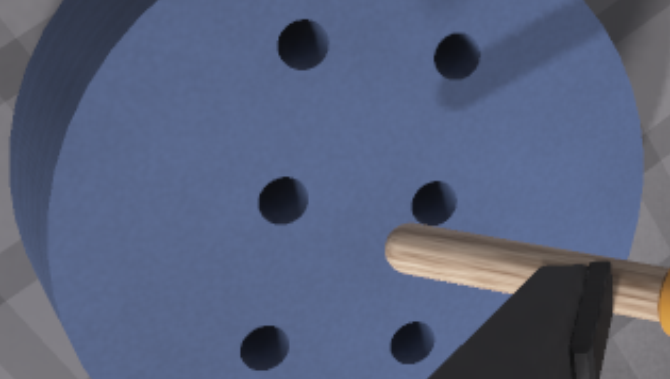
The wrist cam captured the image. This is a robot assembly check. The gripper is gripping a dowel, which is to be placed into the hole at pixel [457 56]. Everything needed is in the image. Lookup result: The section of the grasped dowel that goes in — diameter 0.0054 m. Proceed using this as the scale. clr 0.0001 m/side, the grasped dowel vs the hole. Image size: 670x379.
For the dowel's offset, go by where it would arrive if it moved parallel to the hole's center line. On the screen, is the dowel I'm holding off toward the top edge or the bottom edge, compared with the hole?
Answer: bottom
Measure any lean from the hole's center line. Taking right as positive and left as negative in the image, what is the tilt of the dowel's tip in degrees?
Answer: -35°
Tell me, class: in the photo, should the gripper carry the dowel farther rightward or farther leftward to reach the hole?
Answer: It should carry it farther rightward.
